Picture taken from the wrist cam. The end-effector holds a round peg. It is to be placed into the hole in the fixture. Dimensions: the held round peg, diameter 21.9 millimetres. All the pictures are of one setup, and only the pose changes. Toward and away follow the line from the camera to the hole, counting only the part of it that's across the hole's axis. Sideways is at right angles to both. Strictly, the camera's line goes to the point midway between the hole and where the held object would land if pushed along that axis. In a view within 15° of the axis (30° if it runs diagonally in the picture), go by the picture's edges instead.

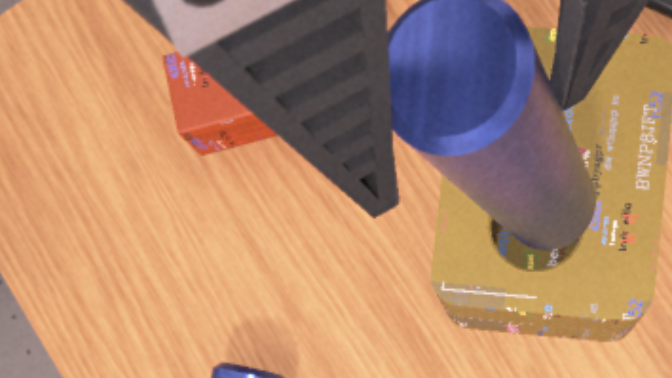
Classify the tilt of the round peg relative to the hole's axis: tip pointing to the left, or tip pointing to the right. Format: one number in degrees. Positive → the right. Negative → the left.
9.3
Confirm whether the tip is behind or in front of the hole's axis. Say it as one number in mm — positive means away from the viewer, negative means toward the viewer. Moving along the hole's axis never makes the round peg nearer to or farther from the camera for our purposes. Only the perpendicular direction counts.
1.3
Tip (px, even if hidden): [549, 204]
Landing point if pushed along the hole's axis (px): [548, 219]

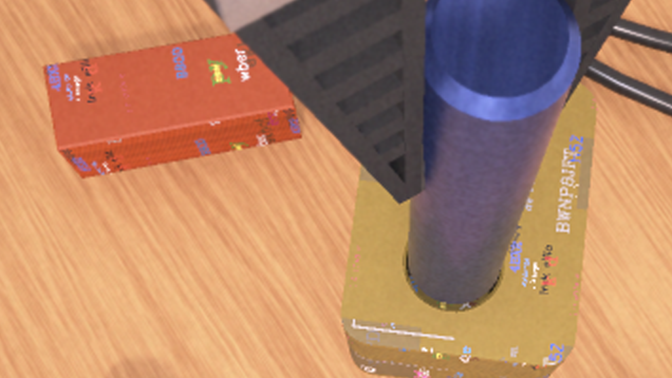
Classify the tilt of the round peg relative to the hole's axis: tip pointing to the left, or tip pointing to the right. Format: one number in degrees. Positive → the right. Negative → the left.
0.0
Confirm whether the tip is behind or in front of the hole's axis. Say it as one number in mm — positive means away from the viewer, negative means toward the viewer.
0.0
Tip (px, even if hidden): [454, 261]
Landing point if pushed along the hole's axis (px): [454, 262]

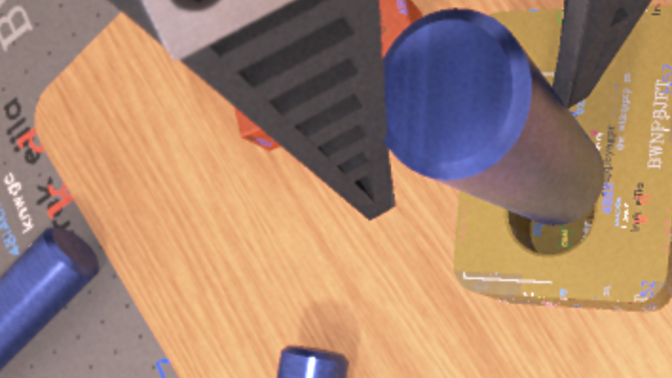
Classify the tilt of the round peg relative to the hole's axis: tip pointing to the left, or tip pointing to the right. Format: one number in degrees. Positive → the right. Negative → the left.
-1.3
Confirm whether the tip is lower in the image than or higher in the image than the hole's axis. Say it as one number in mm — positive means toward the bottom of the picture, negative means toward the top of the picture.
-3.7
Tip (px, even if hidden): [558, 178]
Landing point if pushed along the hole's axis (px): [571, 193]

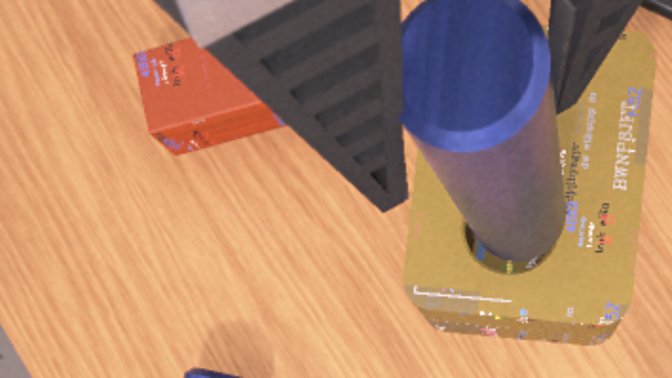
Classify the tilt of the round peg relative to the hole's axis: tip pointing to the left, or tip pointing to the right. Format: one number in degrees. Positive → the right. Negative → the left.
3.6
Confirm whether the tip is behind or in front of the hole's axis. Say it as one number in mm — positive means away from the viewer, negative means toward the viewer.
0.5
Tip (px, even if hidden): [519, 216]
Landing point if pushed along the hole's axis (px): [519, 222]

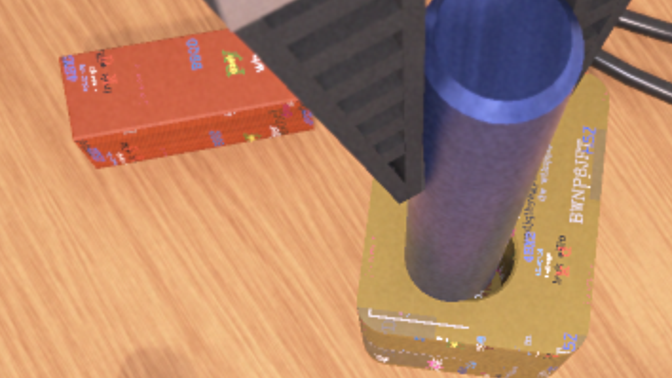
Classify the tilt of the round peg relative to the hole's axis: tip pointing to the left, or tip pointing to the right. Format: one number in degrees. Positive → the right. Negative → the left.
-0.6
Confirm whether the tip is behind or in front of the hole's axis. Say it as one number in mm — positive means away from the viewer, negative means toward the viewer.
-3.3
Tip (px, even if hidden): [450, 258]
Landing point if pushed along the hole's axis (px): [450, 261]

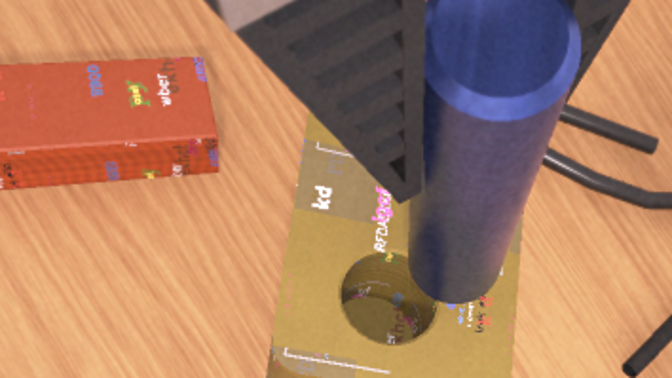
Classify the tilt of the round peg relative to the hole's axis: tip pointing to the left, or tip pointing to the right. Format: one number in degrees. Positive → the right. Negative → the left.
6.8
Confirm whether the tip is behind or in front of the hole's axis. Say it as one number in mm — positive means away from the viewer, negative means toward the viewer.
14.7
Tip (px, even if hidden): [454, 261]
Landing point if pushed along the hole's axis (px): [451, 265]

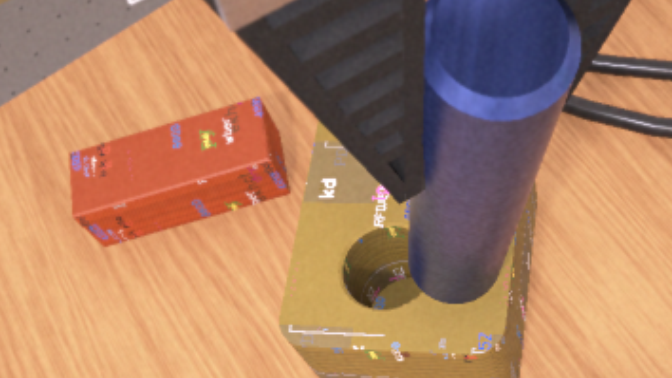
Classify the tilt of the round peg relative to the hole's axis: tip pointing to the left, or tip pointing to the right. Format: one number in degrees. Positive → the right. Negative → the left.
-8.2
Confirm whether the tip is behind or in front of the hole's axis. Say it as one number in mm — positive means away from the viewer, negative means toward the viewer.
-7.8
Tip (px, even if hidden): [454, 261]
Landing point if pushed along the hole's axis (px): [456, 267]

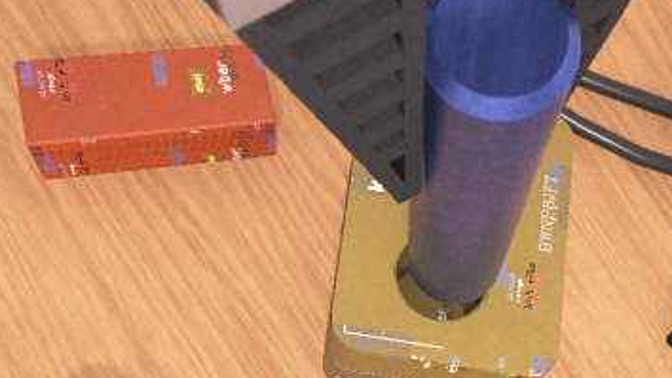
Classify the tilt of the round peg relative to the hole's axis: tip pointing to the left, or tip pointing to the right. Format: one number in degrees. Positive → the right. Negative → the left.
5.4
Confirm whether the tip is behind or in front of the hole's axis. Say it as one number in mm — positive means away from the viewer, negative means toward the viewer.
1.7
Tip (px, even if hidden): [454, 261]
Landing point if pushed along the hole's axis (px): [449, 270]
